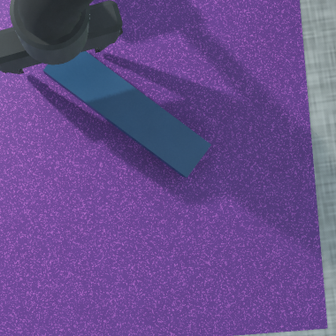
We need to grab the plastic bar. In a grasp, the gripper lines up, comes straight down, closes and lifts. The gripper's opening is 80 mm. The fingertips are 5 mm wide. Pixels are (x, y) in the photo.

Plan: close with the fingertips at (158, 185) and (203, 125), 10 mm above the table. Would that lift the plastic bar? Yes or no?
Yes
